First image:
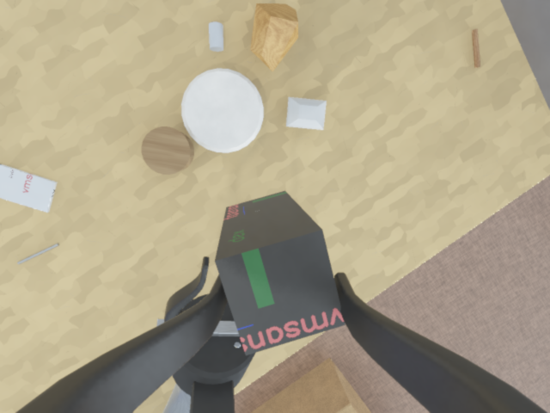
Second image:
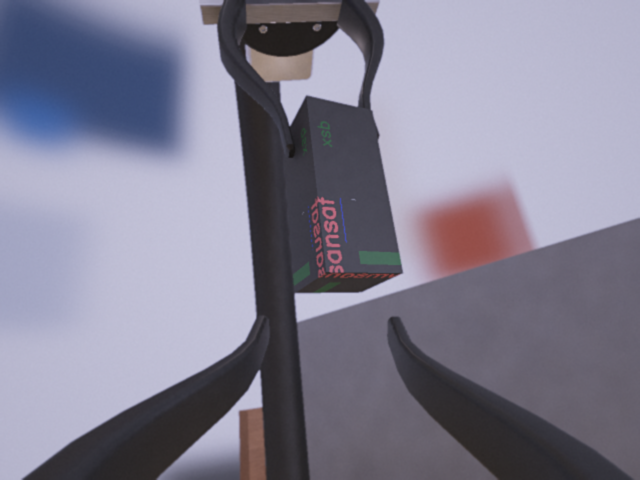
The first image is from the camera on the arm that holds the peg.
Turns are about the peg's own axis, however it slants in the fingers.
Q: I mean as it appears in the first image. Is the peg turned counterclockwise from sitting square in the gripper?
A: Yes
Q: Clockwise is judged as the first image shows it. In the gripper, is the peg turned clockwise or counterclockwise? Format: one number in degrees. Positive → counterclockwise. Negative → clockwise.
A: 15
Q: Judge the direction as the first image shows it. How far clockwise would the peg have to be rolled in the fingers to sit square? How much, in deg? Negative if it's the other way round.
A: 15
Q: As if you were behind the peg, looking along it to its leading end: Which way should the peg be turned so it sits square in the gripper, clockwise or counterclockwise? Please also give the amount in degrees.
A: Clockwise, 15 degrees
